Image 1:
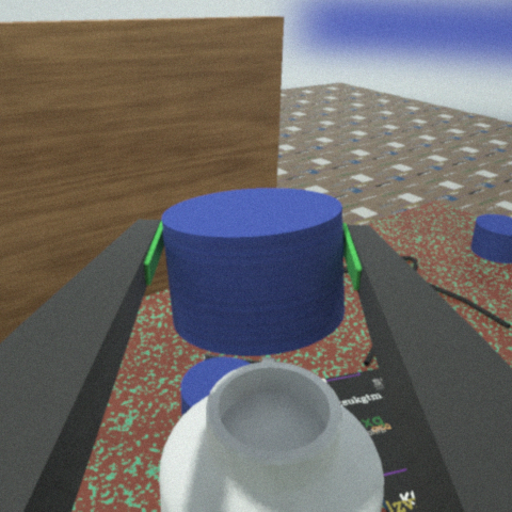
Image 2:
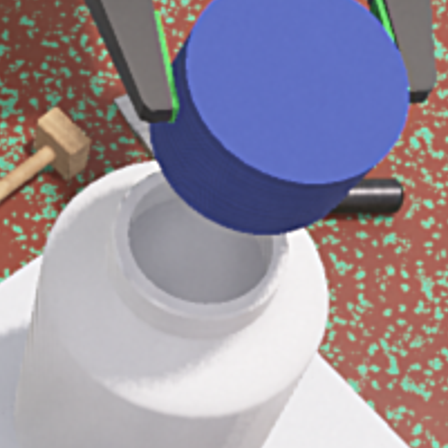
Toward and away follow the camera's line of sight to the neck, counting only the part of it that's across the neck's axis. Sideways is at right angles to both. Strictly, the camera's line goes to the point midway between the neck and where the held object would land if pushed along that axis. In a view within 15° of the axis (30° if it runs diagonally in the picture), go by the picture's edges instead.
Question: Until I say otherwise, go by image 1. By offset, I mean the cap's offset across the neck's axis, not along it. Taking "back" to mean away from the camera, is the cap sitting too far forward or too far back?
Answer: too far forward
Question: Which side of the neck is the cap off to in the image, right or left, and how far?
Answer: Left, 5 mm
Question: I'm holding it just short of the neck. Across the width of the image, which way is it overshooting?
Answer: To the left.
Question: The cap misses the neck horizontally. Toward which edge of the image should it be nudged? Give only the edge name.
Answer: right
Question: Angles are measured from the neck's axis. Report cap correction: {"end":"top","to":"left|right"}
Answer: {"end":"top","to":"right"}
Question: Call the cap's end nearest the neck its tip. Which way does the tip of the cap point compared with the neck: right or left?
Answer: Right
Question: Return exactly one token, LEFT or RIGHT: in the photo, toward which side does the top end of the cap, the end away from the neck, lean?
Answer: LEFT
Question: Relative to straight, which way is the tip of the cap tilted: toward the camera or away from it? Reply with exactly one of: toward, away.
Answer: toward
